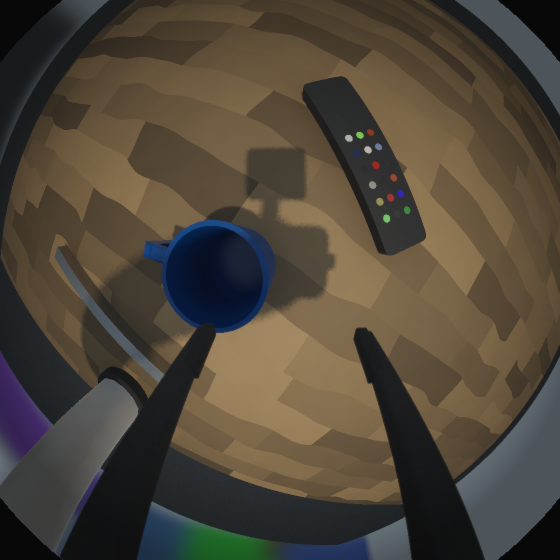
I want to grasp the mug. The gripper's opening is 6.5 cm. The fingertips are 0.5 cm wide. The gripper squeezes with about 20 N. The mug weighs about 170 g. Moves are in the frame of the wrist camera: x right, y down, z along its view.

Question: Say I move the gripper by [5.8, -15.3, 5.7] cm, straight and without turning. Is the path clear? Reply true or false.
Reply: true
